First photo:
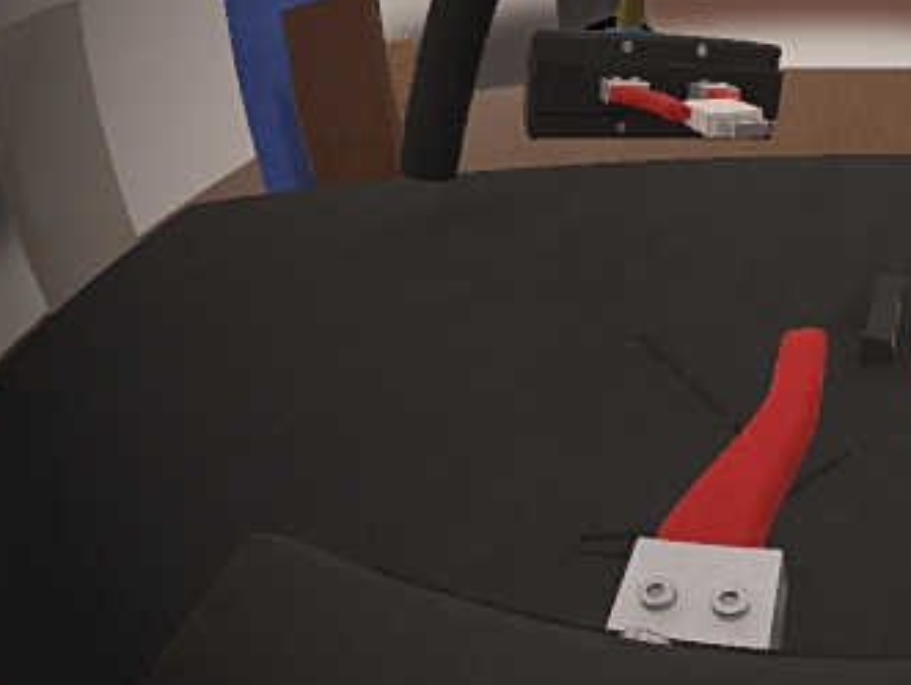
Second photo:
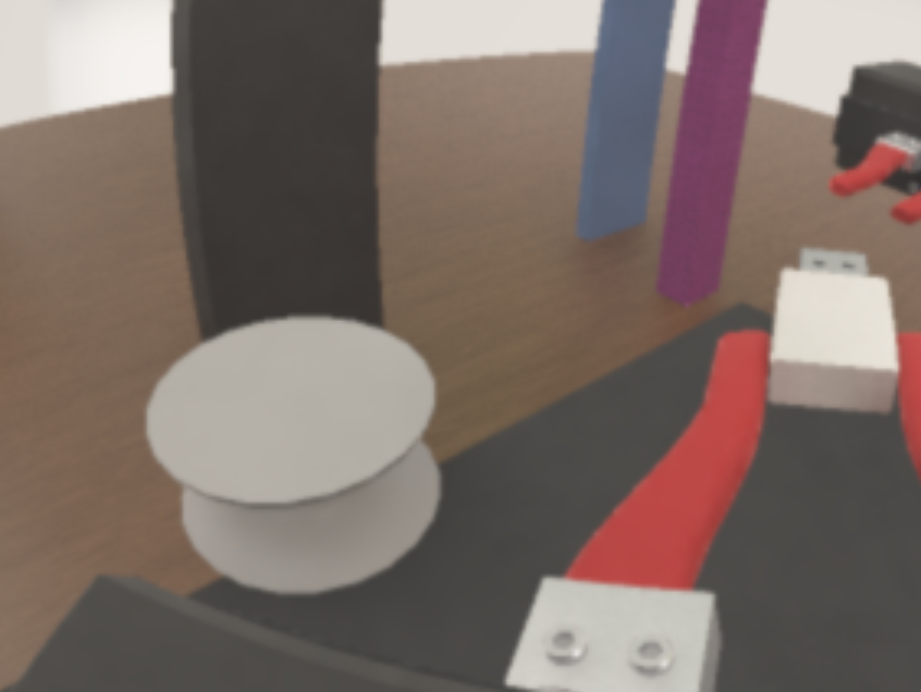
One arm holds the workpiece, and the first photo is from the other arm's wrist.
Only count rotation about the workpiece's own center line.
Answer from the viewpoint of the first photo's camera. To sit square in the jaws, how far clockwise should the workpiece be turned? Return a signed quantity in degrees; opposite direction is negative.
6
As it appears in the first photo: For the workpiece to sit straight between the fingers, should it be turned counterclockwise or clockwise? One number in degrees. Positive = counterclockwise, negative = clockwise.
-6
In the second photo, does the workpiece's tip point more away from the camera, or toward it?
Away
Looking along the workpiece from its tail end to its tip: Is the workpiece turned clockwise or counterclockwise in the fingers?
Clockwise
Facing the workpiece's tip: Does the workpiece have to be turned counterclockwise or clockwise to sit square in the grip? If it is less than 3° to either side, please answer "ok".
Clockwise
